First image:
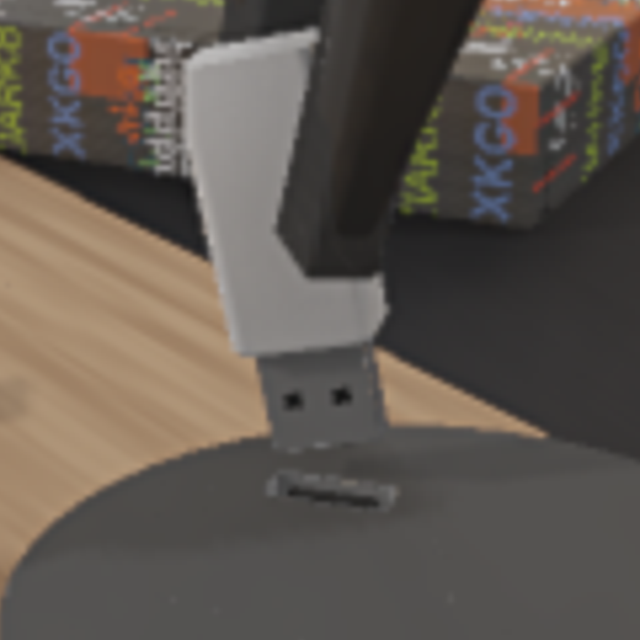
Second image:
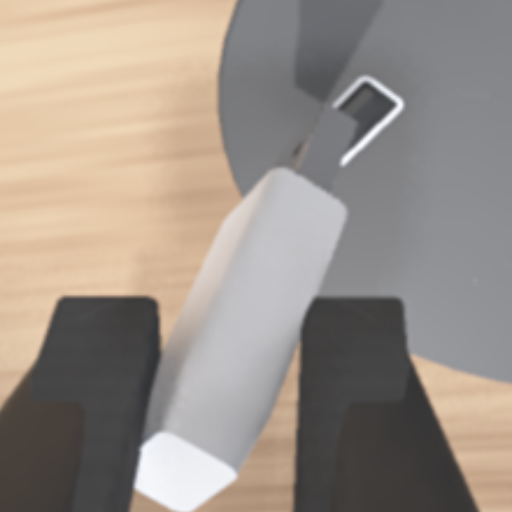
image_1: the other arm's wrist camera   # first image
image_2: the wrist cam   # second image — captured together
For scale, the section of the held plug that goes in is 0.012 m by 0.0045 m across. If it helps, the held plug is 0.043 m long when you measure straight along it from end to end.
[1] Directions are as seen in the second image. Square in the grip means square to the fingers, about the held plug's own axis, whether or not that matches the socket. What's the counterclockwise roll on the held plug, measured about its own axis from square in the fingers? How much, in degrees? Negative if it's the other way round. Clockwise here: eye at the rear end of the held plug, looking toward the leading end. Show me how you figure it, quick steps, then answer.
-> Across its leading end, its midline runs from [302, 126] to [334, 146]
Square in the fingers, that would run from [300, 132] to [337, 141]
So it's rolled about 29° clockwise
Answer: -29

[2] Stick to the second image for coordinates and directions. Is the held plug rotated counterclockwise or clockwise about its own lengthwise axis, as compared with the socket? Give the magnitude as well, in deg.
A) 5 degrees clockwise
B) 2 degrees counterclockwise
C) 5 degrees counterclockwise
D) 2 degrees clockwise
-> C

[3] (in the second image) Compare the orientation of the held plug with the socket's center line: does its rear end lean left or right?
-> Left

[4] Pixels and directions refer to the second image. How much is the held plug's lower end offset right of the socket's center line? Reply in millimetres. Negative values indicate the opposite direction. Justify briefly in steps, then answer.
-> Leading end at [318, 136], socket at [350, 122]
Gap along the axis ≈ 4.7 mm
Pushed straight in, it lands at [326, 112]
Its miss has a component of 26.3 px left
Scale that way ≈ 8.39 px/mm
Offset = 26.3 / 8.39 = 3.1 mm
Answer: -3.1

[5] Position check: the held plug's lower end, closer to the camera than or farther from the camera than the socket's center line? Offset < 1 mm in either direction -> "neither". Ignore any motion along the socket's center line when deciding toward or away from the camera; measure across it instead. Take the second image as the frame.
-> neither

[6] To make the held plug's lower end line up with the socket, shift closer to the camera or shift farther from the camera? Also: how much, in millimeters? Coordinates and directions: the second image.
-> 0.4 mm farther

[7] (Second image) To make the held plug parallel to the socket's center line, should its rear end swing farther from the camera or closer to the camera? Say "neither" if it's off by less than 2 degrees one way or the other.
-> Closer

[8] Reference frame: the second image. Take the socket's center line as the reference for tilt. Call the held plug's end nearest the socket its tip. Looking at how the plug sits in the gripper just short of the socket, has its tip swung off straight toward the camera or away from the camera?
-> Its tip has swung 11° toward the camera.
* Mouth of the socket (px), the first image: [331, 491]
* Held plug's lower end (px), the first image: [331, 438]
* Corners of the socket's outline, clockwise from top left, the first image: [281, 473], [395, 489], [382, 510], [267, 493]
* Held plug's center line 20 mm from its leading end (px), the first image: [296, 263]
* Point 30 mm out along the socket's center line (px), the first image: [336, 224]
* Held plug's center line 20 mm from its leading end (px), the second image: [259, 273]
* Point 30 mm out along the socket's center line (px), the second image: [298, 303]
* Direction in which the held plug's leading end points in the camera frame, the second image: [0.28, -0.62, 0.73]
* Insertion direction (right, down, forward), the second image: [0.17, -0.49, 0.85]
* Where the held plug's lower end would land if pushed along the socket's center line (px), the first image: [330, 478]

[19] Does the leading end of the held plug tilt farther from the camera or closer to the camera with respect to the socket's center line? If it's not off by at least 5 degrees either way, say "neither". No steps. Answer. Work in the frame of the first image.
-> neither

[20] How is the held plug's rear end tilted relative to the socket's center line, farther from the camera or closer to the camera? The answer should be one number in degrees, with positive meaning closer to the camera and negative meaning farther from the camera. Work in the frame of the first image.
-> -3
